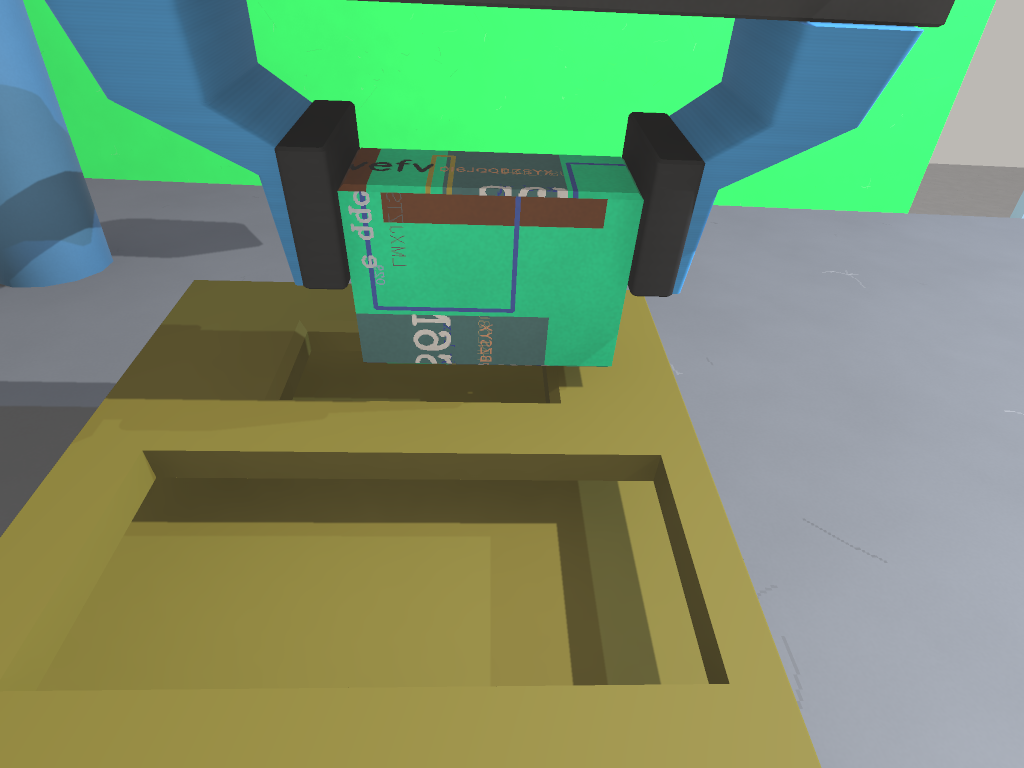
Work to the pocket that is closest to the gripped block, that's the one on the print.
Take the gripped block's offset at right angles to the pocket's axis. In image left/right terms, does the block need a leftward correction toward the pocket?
Yes
